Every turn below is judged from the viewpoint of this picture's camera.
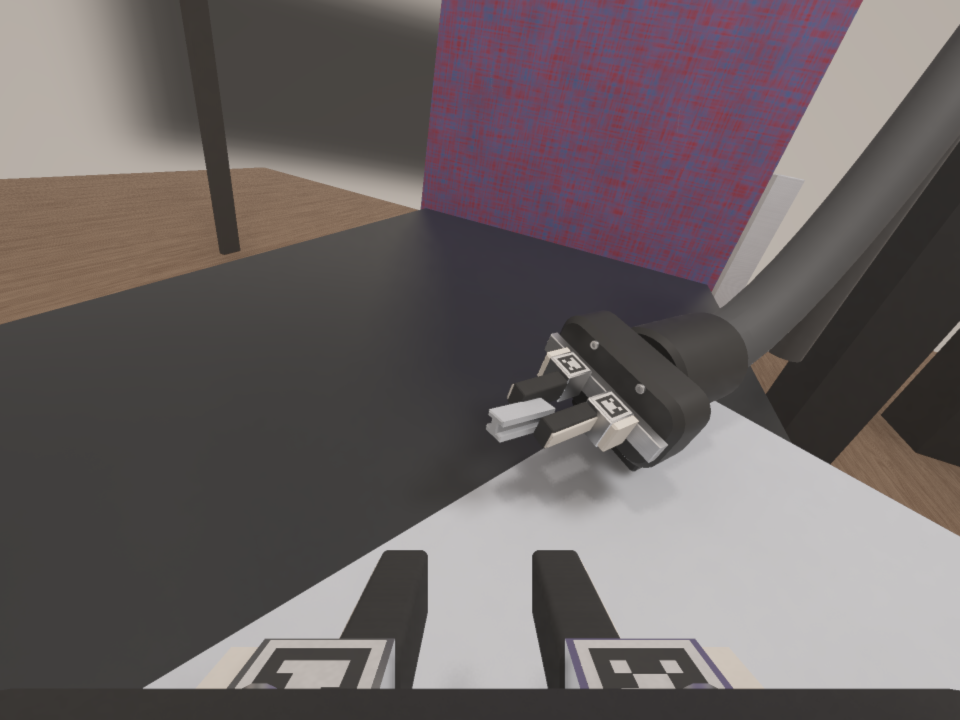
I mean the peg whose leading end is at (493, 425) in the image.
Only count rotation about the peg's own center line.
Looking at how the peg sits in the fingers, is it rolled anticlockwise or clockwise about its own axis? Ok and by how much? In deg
Anticlockwise, 17°
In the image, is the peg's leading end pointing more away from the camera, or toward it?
Toward
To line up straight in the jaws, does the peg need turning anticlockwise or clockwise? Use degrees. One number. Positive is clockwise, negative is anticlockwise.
17
